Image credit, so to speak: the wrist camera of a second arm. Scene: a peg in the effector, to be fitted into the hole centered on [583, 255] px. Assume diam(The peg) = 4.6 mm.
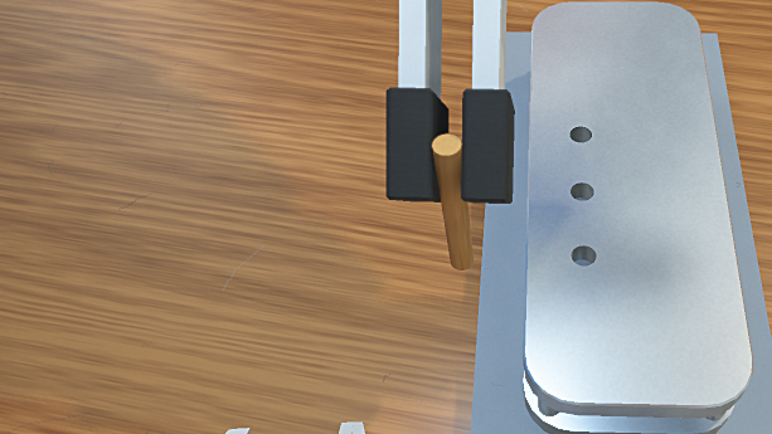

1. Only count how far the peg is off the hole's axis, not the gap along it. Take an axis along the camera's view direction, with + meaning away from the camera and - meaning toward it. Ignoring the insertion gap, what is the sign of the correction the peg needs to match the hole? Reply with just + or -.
+
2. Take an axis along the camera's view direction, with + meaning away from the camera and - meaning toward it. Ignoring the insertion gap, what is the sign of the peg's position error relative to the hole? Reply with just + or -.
-
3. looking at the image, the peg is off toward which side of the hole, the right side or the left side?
the left side
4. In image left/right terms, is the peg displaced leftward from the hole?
Yes
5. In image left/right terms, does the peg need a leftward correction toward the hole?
No
